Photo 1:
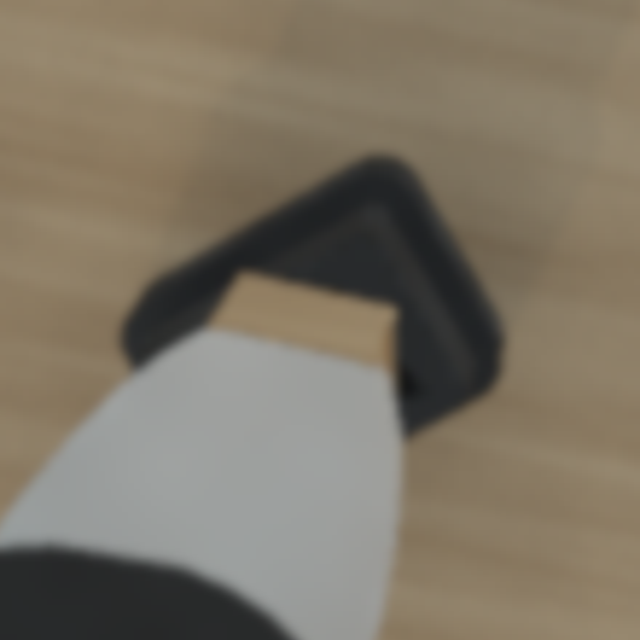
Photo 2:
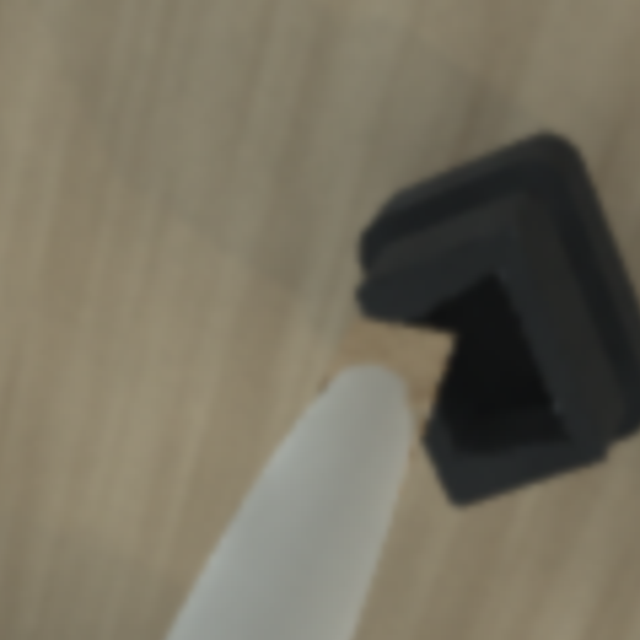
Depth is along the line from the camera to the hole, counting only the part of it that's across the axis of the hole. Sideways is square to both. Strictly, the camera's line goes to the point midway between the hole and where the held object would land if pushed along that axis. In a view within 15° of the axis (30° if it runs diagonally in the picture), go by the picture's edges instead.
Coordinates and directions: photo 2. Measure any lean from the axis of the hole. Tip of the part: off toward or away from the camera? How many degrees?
Toward, 2°
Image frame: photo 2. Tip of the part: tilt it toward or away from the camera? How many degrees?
Away, 2°
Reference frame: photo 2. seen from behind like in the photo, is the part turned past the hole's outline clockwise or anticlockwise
clockwise
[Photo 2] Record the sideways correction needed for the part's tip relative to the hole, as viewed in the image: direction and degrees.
Right, 3°
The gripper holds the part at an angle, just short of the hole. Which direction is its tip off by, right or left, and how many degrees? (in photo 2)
Left, 3 degrees
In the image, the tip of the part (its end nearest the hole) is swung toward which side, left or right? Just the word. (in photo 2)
left
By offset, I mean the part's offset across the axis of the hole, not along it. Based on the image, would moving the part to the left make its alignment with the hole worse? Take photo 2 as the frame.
Yes
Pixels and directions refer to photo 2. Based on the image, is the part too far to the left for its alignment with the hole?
Yes
